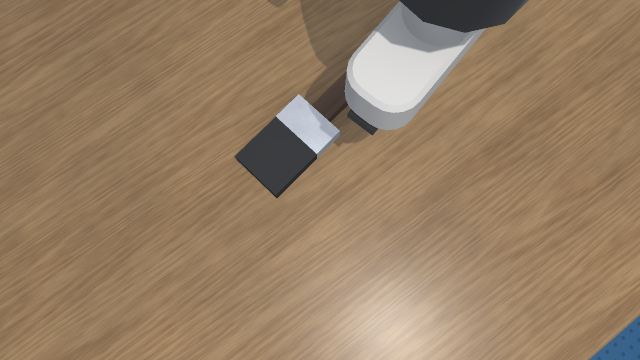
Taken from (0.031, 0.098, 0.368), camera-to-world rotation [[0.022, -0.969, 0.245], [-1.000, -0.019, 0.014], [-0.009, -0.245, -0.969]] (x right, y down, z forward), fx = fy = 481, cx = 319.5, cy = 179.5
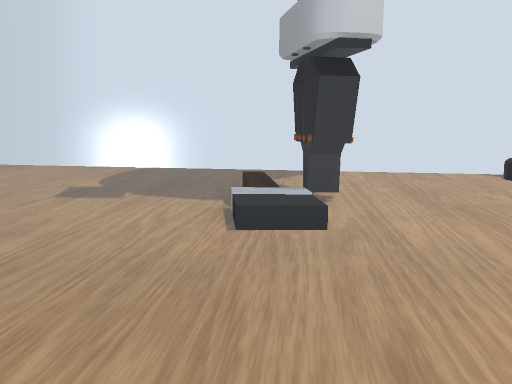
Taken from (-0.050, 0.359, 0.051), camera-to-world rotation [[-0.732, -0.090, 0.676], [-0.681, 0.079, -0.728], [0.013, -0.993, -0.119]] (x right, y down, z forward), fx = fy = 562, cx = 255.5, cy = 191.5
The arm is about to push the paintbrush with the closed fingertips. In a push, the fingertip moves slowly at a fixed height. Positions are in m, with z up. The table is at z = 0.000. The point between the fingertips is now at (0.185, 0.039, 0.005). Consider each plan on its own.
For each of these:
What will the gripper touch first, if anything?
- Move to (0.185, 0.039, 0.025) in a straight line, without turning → Nothing
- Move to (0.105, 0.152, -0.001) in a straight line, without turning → The paintbrush
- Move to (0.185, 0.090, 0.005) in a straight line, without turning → The paintbrush
